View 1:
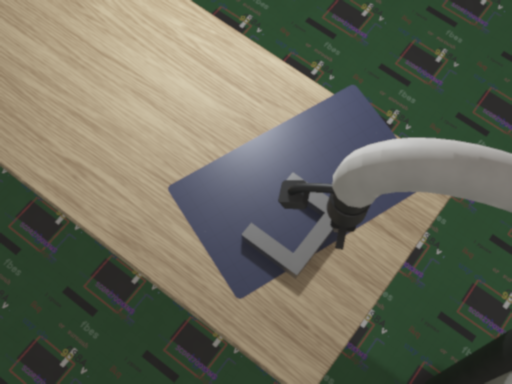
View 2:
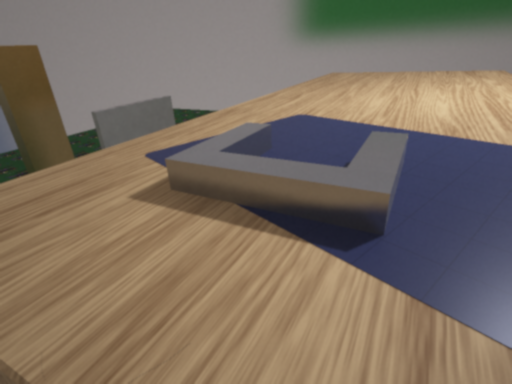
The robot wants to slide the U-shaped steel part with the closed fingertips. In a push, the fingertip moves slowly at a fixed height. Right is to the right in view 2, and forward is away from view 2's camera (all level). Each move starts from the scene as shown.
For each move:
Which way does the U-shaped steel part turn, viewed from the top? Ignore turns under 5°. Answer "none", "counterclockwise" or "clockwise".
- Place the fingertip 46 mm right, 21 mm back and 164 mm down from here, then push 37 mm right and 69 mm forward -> counterclockwise
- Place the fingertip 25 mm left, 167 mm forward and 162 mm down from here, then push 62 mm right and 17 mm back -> clockwise
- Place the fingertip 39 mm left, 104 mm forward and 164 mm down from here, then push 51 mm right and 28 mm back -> none
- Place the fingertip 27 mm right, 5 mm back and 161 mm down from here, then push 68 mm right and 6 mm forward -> counterclockwise
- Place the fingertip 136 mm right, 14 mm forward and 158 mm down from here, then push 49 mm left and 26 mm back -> clockwise
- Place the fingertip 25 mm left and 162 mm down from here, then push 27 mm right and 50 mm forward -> clockwise
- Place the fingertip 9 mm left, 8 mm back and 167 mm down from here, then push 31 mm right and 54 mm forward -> clockwise
